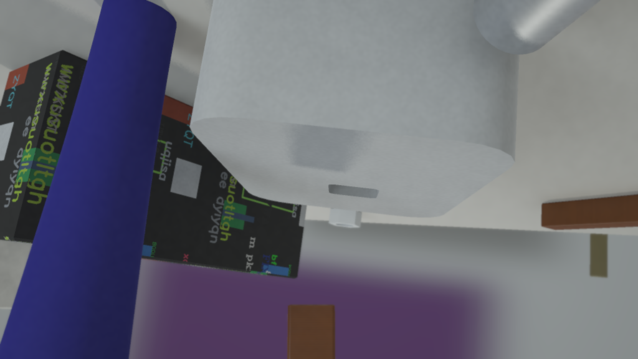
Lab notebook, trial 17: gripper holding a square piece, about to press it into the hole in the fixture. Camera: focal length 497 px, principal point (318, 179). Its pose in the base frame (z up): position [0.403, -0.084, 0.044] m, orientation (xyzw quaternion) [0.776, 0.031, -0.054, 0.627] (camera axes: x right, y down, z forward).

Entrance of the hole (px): (353, 191)
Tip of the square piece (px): (311, 305)
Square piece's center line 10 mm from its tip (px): (311, 354)
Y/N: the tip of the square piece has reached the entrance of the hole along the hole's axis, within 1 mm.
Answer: No
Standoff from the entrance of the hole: 25.7 mm
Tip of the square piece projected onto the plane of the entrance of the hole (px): (326, 188)
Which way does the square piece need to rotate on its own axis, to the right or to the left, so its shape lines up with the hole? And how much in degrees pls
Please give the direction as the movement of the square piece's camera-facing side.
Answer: 2° left
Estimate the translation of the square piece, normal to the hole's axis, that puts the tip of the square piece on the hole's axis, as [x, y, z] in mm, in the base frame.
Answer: [6.1, -0.1, 0.0]
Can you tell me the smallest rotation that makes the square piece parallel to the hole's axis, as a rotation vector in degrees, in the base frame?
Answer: [1, -7, 0]
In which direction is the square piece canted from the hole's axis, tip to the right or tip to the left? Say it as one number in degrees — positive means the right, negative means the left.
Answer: -7
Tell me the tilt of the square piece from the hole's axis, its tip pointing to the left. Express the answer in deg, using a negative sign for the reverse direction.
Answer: 7
